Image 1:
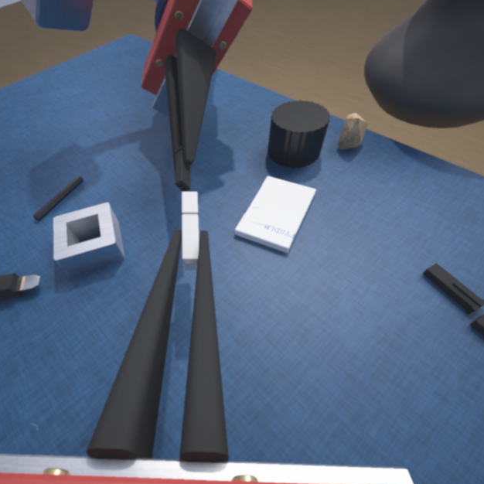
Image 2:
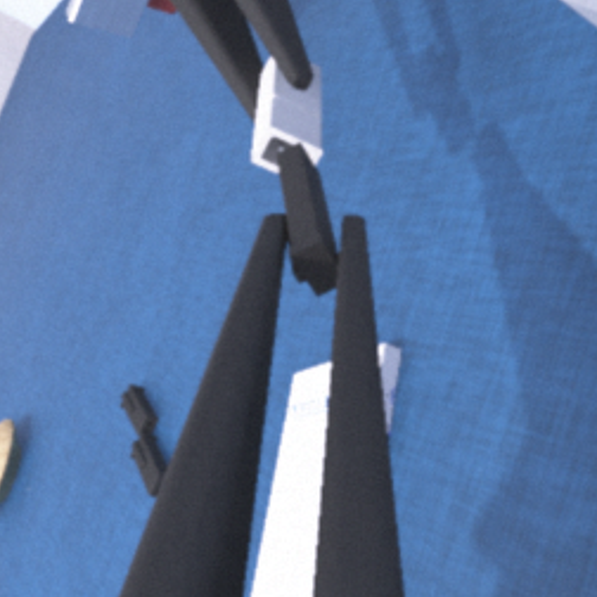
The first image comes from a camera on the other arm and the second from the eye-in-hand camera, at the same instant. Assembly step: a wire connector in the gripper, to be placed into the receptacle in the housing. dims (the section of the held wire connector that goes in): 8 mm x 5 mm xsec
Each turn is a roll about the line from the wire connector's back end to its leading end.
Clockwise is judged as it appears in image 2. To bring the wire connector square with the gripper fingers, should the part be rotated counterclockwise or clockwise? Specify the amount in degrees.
Clockwise, 25°

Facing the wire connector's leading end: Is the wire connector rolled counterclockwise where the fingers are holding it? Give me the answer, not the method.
No

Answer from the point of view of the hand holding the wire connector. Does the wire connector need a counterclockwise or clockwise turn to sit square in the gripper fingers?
Clockwise

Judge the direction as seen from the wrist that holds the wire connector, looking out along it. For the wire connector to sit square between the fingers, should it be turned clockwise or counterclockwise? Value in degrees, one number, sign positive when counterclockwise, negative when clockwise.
-25
